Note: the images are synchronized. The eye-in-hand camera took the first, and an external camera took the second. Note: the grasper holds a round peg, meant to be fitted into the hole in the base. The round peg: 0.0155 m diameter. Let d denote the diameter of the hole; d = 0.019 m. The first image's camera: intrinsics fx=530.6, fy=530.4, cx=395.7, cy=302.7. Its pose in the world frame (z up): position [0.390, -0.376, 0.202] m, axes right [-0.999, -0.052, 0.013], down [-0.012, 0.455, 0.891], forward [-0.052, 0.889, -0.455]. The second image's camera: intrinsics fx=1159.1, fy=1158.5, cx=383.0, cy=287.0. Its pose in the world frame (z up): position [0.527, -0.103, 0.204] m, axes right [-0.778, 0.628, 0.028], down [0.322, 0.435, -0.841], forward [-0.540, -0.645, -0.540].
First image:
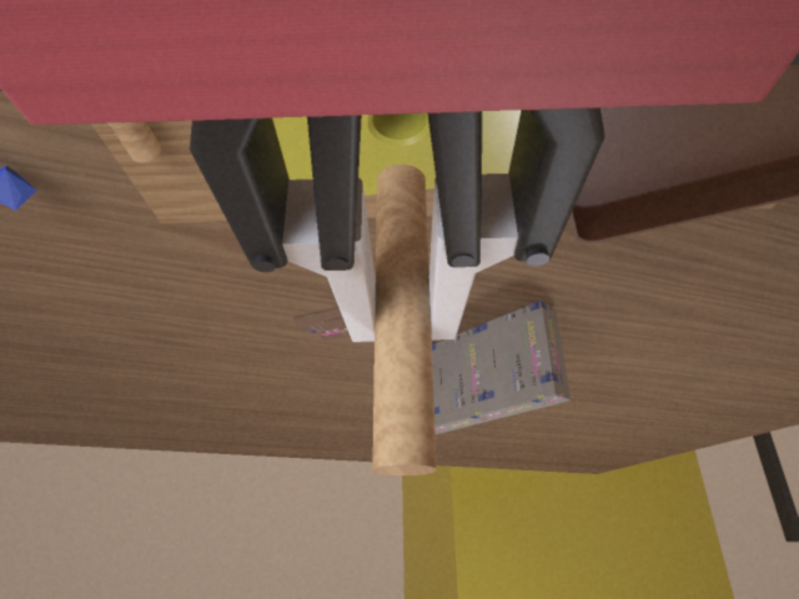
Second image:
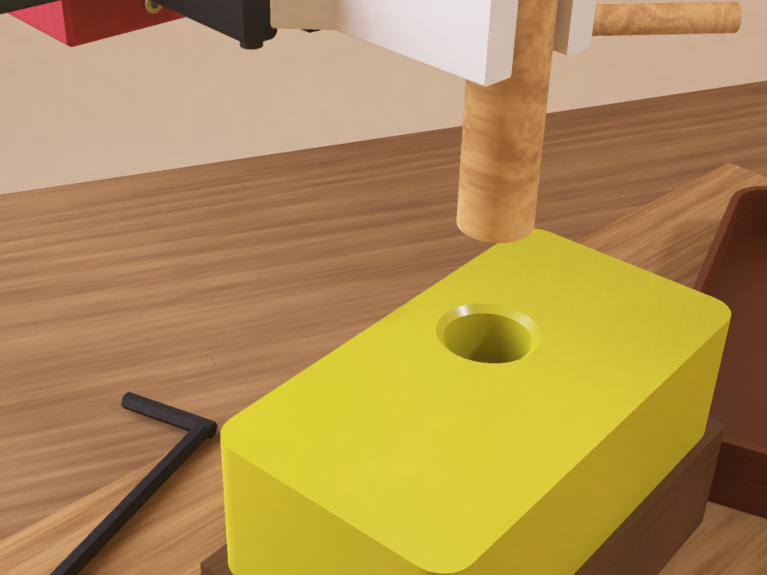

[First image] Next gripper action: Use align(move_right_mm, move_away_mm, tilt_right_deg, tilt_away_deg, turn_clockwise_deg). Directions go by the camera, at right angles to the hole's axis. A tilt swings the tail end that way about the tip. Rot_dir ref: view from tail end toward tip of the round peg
align(-0.1, 0.9, 1, 0, 0)

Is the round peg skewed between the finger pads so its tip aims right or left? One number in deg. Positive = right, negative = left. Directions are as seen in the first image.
1
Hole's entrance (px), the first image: x=399, y=122
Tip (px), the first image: x=401, y=181
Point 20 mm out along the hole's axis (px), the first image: x=400, y=168
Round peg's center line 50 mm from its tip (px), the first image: x=402, y=323
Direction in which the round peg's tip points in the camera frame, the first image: [0.00, -0.89, 0.45]
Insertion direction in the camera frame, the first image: [-0.01, -0.89, 0.45]
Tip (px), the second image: x=495, y=223
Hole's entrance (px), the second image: x=488, y=332
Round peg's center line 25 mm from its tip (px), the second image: x=505, y=107
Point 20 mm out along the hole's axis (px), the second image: x=495, y=251
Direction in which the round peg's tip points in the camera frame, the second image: [-0.02, 0.84, 0.55]
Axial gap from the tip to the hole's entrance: 26 mm
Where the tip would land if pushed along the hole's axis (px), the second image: x=485, y=330
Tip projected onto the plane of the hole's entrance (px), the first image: x=399, y=120
